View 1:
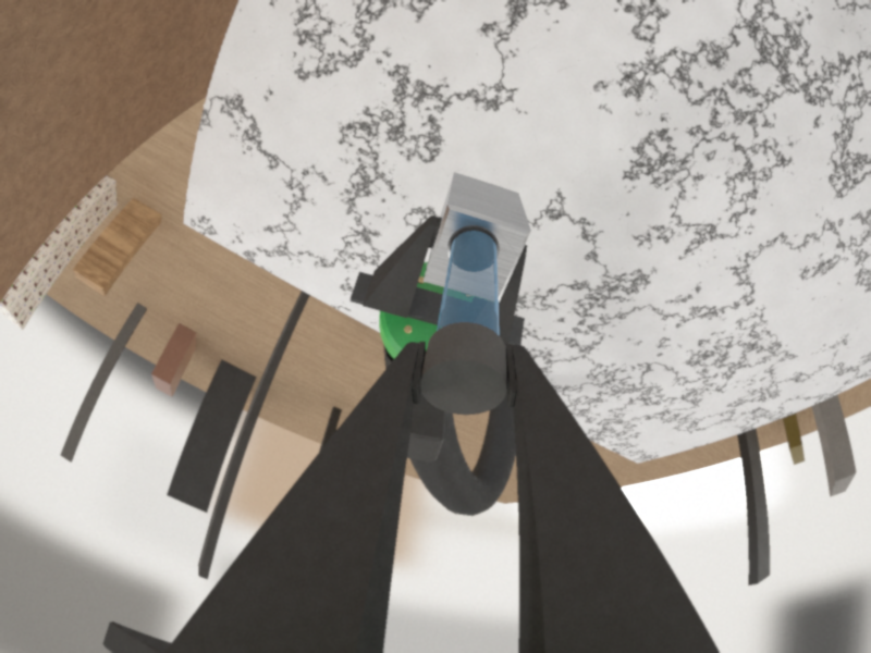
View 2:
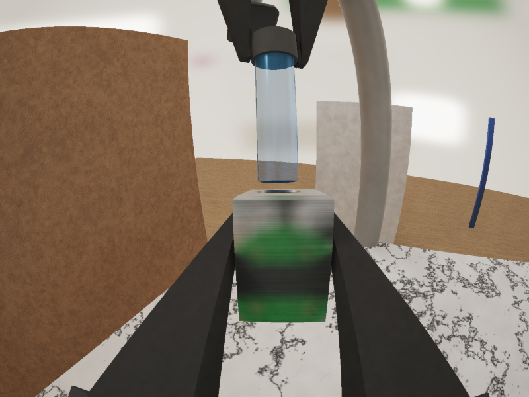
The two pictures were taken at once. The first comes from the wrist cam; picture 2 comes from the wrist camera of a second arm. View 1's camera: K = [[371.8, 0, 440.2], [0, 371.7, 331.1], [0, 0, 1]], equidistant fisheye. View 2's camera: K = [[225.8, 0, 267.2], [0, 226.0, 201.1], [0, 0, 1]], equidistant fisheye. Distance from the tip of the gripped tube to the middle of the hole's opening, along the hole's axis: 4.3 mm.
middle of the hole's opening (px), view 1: (473, 249)
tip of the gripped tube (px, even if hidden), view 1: (473, 250)
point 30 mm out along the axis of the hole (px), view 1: (472, 287)
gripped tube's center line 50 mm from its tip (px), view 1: (467, 332)
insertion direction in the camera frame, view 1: [0.08, -0.63, 0.77]
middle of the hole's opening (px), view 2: (278, 191)
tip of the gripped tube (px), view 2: (278, 181)
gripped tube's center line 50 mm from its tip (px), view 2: (275, 76)
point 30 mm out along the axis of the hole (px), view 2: (277, 125)
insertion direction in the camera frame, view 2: [0.01, 0.99, 0.11]
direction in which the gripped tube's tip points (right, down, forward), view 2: [0.03, 0.99, 0.16]
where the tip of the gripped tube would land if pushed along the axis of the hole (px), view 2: (278, 191)
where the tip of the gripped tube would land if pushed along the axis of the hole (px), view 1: (474, 245)
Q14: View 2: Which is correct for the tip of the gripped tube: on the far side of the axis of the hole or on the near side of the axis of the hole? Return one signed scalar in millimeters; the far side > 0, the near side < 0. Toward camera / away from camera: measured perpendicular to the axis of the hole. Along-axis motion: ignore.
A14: 1.8
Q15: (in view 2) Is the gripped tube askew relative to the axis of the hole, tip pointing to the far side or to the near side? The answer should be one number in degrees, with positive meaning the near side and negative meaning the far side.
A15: -3
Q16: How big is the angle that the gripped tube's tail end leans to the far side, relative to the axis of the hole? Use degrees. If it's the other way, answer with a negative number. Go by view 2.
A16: -3
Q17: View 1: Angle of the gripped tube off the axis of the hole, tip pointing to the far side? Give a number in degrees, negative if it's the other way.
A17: -2
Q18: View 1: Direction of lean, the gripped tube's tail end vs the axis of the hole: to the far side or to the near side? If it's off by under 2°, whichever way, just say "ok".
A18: far side
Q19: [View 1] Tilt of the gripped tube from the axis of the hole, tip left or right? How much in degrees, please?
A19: right, 1°
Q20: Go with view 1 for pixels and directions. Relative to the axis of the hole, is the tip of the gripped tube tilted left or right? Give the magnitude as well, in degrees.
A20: right, 1°
